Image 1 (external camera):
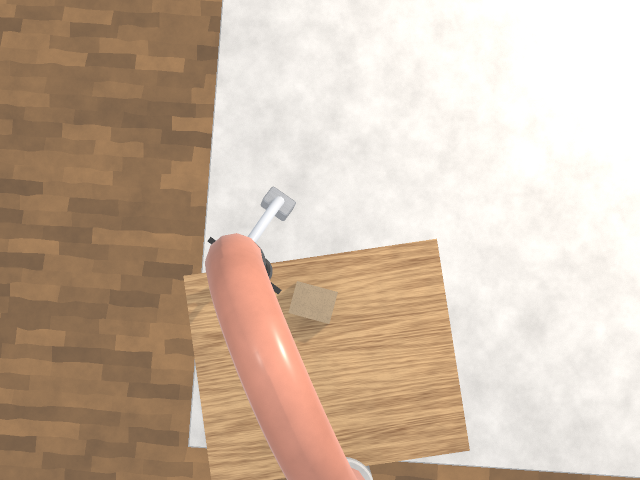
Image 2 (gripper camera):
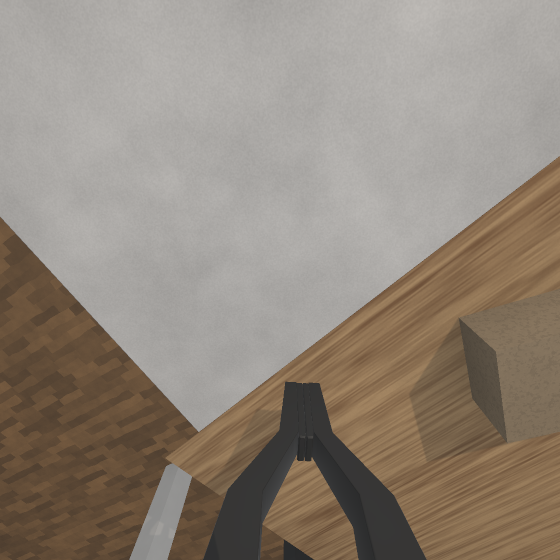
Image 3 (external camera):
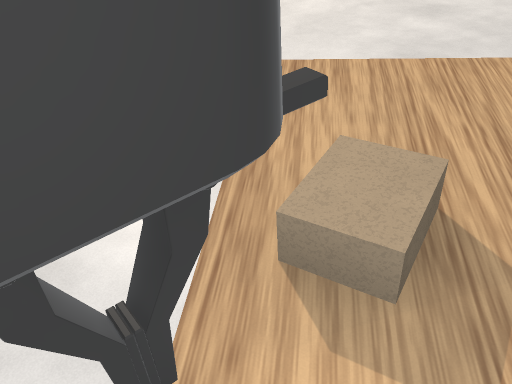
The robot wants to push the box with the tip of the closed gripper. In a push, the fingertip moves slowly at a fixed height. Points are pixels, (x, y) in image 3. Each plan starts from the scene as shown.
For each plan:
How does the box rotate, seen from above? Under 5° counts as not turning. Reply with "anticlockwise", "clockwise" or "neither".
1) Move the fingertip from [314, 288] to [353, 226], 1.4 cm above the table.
neither
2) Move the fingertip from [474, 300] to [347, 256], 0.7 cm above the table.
clockwise
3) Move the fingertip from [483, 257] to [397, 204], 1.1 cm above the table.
anticlockwise
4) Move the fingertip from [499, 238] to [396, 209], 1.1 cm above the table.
anticlockwise
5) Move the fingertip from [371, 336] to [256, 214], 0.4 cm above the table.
clockwise
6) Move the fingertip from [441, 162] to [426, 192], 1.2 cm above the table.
clockwise
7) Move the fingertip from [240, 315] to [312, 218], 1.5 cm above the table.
clockwise
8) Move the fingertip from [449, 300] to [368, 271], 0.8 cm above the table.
clockwise
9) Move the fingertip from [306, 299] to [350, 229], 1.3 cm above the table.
neither
